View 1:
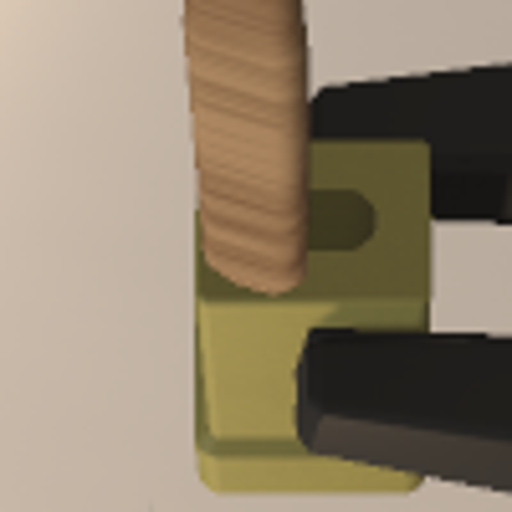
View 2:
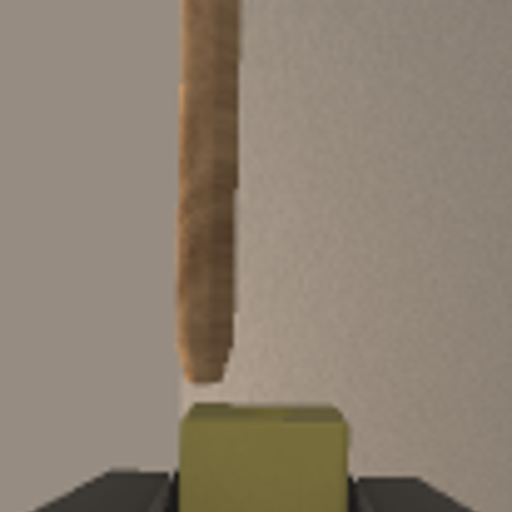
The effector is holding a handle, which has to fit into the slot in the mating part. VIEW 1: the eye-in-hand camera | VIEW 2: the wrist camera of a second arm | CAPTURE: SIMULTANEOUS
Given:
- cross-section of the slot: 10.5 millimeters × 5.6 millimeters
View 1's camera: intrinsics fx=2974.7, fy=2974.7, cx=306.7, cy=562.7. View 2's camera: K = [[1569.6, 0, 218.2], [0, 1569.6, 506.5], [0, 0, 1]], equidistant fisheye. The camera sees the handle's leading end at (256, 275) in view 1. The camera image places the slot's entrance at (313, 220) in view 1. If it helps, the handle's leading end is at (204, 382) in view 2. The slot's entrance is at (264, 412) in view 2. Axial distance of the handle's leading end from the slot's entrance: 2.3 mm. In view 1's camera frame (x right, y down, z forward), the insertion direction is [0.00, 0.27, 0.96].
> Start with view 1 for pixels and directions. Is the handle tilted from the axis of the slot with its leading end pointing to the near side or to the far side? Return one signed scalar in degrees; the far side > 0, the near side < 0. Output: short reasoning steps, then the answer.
If it were straight, the handle would be seen about 21° from end-on
It's seen about 21° from end-on
Its back end leans 21 - 21 = 0°
Final answer: 0

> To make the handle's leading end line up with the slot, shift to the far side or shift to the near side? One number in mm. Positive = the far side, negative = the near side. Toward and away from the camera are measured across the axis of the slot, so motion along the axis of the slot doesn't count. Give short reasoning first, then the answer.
View 1: leading end at (256, 275), slot at (313, 220)
View 2: leading end at (204, 382), slot at (264, 412)
Let g be the gap along the axis, d the offset away from view 1's camera, and s the offset to the right in view 1
s ≈ -4.8 mm
In view 1 it looks -4.6 mm out along the axis: 0.38 g + 0.93 d + 0.02 s = -4.6
In view 2 it looks 2.7 mm out along the axis: 1.0 g - 0.08 s = 2.7
Solving: g = 2.3 mm, d = -5.8 mm
Final answer: 5.8

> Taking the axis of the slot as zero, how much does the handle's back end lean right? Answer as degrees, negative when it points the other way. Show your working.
Leading end at (256, 275)
30 mm back along its center line: (249, 126)
If it were straight, that would be at (249, 126)
The difference has a component of 0.0 px right
At about 13.82 px/mm, that's 0.0 / 13.82 = 0.0 mm
Its back end leans asin(0.0 / 30) = 0° that way
Final answer: 0

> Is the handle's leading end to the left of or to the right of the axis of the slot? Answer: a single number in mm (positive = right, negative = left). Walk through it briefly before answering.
Leading end at (256, 275), slot at (313, 220)
Gap along the axis ≈ 2.3 mm
Pushed straight in, it lands at (257, 285)
Its miss has a component of 57.8 px left
Scale that way ≈ 12.04 px/mm
Offset = 57.8 / 12.04 = 4.8 mm
Final answer: -4.8

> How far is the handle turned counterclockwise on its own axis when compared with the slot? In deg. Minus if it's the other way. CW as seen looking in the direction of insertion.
-19

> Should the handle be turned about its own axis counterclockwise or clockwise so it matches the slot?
Counterclockwise
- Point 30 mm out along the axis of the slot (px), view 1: (314, 66)
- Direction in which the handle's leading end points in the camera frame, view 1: [0.00, 0.27, 0.96]
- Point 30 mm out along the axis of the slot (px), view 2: (271, 87)
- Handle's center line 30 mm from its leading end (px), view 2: (210, 68)
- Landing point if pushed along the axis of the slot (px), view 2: (203, 406)

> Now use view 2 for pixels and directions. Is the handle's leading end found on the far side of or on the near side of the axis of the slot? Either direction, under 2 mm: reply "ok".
Far side
